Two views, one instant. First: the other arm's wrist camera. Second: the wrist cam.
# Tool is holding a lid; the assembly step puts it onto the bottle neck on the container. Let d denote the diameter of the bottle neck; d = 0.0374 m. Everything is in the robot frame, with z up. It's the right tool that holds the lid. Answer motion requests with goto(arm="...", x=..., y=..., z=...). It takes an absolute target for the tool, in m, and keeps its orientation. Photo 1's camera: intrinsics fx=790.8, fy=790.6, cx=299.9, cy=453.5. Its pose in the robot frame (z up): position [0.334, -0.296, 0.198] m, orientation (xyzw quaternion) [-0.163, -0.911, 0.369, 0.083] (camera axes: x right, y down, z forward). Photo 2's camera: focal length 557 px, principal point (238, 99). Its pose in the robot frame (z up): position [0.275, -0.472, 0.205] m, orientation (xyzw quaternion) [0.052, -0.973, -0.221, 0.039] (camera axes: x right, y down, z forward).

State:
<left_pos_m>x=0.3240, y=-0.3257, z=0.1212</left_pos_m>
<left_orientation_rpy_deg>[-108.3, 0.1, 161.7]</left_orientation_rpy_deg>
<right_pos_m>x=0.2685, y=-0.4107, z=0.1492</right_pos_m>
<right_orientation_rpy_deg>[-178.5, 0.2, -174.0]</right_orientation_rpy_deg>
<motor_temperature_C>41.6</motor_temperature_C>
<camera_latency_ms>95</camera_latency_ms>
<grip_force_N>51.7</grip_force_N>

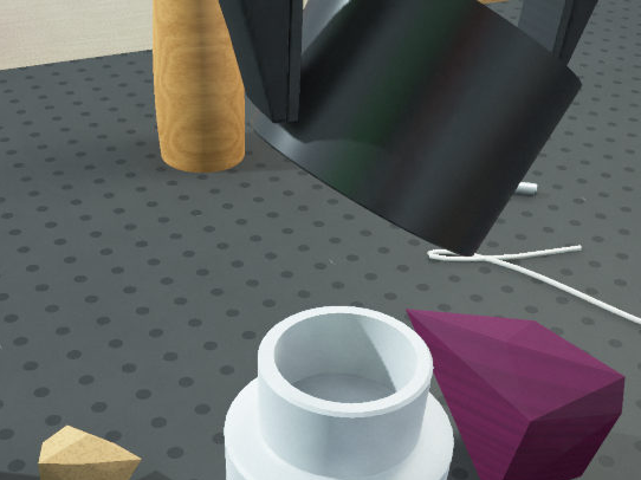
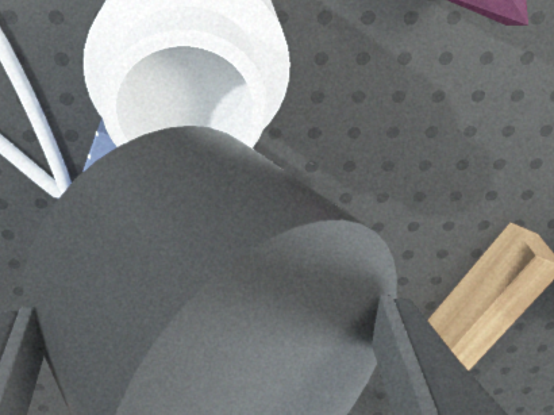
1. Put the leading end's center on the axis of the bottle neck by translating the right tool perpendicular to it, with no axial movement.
goto(arm="right", x=0.2665, y=-0.4159, z=0.1492)

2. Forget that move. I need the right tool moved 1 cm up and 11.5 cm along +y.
goto(arm="right", x=0.2685, y=-0.2957, z=0.1592)
